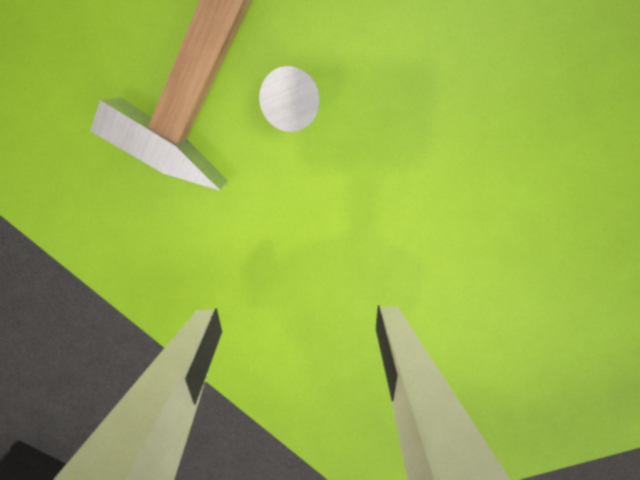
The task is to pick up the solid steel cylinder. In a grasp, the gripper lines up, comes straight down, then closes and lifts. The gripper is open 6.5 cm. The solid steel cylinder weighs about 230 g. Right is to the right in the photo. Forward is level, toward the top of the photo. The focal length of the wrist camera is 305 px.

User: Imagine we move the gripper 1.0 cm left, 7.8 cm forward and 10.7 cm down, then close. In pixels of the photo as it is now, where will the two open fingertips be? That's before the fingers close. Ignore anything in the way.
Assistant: (232, 95) and (340, 92)

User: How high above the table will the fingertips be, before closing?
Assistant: 2.1 cm

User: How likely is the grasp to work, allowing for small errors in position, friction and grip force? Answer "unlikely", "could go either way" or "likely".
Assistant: likely

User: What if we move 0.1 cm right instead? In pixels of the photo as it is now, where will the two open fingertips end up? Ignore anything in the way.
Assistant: (223, 320) and (379, 317)

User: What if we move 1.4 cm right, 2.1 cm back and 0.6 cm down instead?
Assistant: (261, 345) and (400, 342)

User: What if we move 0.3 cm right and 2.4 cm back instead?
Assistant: (235, 360) and (378, 357)

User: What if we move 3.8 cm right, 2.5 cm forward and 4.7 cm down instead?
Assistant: (311, 218) and (438, 216)

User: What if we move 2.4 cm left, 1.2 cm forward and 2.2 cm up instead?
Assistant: (123, 341) and (318, 338)

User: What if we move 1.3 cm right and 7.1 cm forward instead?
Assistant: (225, 145) and (439, 141)

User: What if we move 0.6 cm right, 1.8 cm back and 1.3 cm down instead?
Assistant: (246, 328) and (381, 326)
